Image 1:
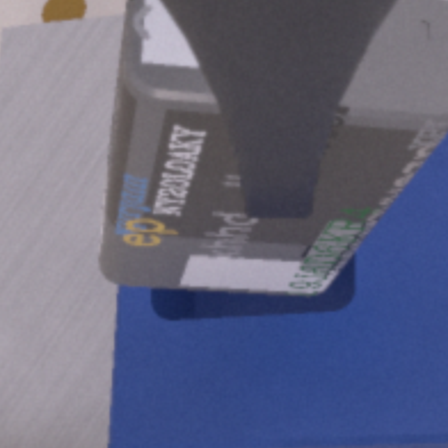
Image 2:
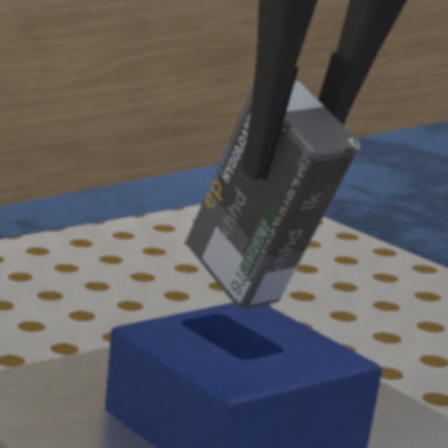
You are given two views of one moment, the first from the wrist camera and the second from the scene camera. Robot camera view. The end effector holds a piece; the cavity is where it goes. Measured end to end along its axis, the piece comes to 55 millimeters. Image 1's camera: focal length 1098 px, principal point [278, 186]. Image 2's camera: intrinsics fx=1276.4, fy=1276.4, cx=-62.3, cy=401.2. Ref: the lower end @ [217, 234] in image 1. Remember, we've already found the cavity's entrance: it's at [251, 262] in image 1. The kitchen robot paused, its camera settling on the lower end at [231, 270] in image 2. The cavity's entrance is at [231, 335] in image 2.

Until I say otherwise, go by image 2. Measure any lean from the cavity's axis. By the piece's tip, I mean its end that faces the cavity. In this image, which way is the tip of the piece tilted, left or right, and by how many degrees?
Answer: Left, 14.6 degrees
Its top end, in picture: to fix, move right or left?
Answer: left
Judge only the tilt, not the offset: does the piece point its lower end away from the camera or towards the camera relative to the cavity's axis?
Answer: away
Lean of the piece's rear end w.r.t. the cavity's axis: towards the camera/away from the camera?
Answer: towards
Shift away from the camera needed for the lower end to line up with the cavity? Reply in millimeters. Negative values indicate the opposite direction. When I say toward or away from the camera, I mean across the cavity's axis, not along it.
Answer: 2
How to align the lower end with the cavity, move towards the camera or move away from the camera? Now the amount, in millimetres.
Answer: 2 mm away
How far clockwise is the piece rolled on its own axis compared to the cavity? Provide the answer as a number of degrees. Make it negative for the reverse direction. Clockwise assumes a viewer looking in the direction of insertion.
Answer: -0.1
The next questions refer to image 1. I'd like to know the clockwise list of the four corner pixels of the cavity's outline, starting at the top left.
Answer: [154, 218], [353, 204], [356, 310], [149, 321]
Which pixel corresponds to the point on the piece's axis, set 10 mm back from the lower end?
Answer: [228, 208]
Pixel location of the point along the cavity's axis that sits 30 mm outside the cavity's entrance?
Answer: [201, 190]
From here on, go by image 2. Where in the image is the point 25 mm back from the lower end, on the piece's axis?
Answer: [263, 204]
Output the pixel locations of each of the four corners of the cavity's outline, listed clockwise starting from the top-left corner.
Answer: [176, 321], [220, 312], [289, 351], [242, 361]
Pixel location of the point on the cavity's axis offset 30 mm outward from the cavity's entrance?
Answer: [243, 241]
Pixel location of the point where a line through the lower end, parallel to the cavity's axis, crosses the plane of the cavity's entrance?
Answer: [223, 337]
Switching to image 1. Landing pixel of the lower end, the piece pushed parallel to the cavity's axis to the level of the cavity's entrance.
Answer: [251, 281]
